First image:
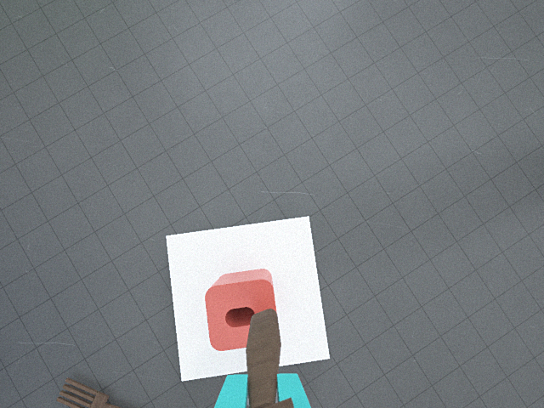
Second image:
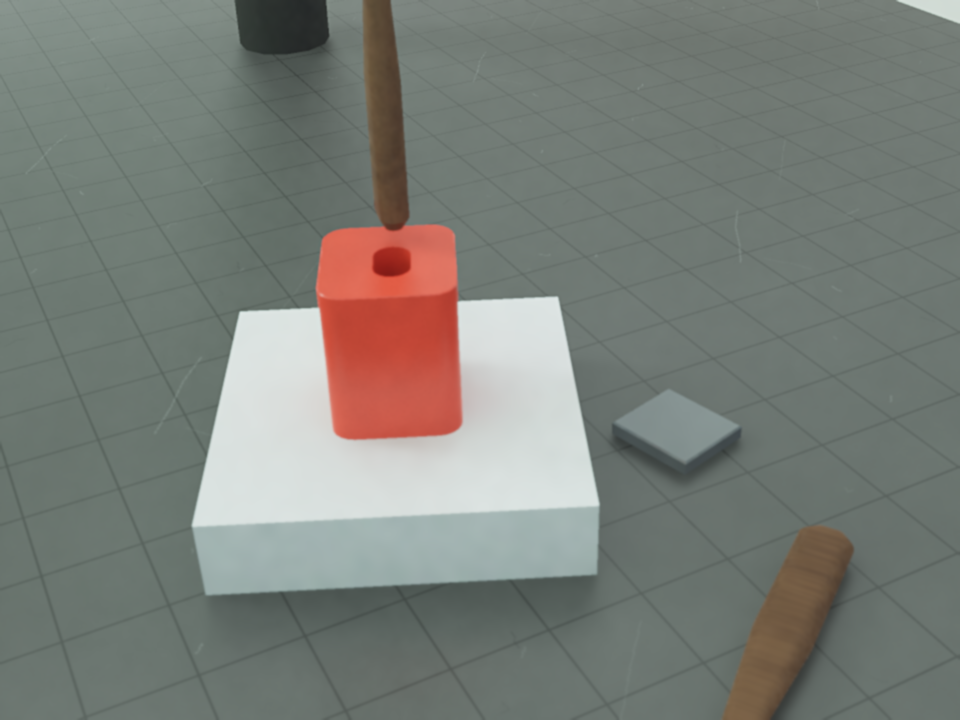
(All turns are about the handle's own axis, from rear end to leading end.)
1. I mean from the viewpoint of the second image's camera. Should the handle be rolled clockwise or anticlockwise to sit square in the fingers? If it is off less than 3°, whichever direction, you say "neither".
clockwise
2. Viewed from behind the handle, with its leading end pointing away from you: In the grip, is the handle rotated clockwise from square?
no
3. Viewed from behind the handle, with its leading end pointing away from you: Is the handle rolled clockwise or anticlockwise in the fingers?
anticlockwise
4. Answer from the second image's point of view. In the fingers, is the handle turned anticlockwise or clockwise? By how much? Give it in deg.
20° anticlockwise
